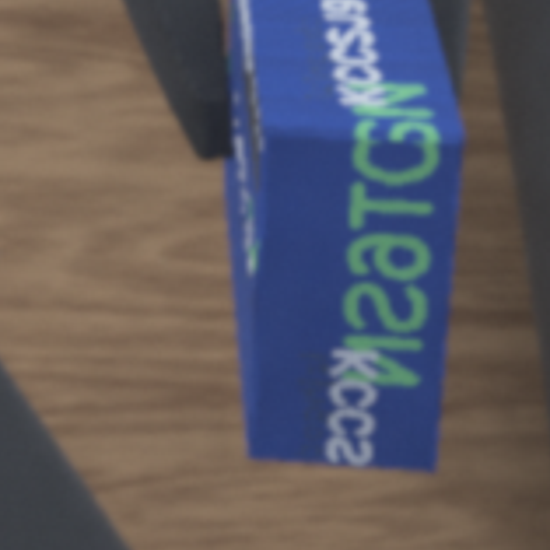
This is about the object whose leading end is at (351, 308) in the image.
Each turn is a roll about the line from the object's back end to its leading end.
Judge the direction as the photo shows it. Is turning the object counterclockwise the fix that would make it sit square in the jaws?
yes

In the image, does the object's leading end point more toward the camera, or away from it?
toward
